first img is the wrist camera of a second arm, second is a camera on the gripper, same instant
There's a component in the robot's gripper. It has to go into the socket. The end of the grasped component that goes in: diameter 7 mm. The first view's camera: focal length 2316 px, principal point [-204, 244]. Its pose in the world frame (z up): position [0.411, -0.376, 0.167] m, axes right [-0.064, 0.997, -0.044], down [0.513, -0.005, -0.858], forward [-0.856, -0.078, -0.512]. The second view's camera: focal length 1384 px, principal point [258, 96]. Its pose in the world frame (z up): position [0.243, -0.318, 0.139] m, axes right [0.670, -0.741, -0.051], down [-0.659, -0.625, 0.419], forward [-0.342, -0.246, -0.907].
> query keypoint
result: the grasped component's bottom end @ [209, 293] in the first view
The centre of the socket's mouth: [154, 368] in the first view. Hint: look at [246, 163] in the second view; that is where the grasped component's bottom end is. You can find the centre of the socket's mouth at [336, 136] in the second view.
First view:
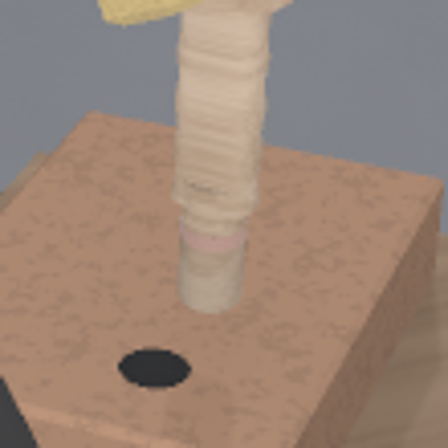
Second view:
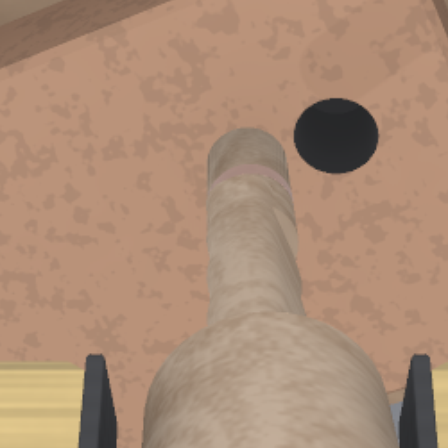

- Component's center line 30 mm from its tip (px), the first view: [222, 60]
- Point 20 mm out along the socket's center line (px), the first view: [161, 207]
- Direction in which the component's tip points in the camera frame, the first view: [0.06, 0.79, 0.61]
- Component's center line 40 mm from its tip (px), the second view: [267, 423]
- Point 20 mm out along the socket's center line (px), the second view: [336, 250]
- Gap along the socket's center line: 6.3 mm
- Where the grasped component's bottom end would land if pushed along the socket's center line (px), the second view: [250, 131]
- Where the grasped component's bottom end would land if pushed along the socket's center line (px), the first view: [206, 343]
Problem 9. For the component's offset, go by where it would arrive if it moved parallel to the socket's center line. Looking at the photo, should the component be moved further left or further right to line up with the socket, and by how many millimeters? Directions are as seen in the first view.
Further left, 5.5 mm
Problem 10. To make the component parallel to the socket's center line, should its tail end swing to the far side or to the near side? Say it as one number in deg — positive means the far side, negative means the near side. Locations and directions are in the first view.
7
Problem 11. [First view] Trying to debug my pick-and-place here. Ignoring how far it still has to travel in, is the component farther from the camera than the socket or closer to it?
Farther
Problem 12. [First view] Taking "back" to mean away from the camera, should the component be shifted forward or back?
forward
